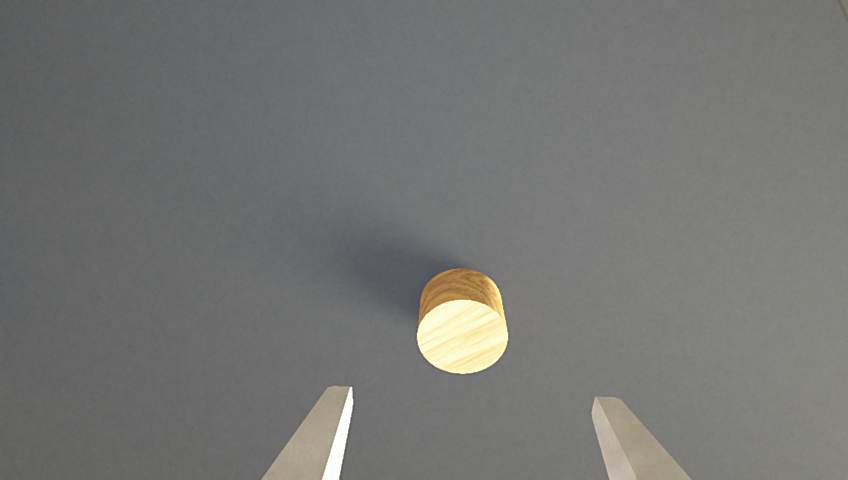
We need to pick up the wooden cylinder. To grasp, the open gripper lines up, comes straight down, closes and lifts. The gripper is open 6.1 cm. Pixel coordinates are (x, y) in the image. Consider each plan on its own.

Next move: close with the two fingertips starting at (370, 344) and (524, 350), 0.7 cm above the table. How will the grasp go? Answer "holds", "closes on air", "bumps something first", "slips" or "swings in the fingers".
slips

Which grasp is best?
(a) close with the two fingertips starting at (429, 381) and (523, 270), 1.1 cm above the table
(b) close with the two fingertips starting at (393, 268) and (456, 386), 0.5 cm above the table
(a)

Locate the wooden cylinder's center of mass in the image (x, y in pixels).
(461, 320)

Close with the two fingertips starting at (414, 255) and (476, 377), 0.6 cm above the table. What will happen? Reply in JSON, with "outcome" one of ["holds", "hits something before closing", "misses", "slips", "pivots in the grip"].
{"outcome": "holds"}

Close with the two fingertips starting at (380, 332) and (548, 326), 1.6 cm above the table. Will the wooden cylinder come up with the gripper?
Yes

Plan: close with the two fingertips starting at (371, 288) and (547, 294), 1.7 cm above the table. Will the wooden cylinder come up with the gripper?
No.

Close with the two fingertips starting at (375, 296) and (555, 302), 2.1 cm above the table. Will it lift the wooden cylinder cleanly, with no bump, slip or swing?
No.

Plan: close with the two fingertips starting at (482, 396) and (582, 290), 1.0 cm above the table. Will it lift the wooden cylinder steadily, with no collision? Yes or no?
No

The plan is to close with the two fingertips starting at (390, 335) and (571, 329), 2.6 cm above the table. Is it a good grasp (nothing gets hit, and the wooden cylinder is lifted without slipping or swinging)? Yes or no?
No
